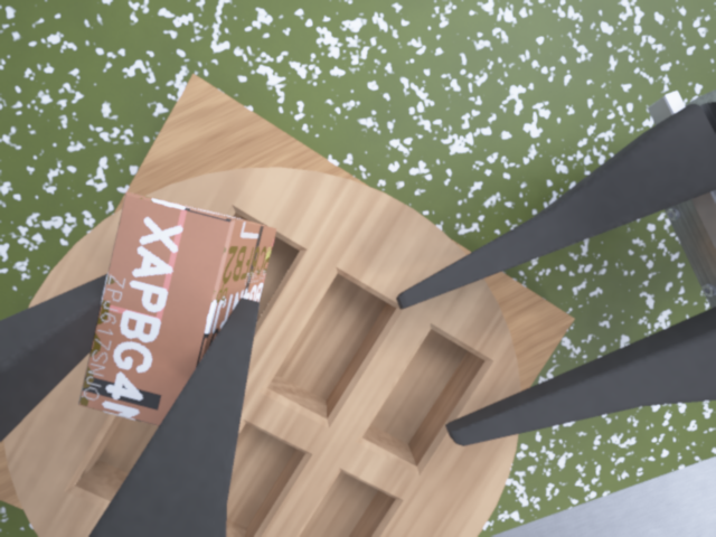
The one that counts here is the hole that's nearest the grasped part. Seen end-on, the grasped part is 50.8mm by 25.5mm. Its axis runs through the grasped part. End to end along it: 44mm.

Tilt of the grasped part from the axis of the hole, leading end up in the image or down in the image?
Down
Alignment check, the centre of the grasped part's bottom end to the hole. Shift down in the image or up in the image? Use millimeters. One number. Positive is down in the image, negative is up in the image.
3
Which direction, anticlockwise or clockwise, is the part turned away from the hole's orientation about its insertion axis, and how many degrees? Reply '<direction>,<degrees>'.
anticlockwise,17
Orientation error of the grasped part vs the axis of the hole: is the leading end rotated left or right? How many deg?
7° right
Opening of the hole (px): [231, 293]
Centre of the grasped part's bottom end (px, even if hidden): [222, 292]
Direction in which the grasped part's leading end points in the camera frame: [0.02, -0.06, 1.00]
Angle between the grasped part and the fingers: 20°
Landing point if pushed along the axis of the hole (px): [229, 286]
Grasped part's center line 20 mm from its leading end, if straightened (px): [206, 305]
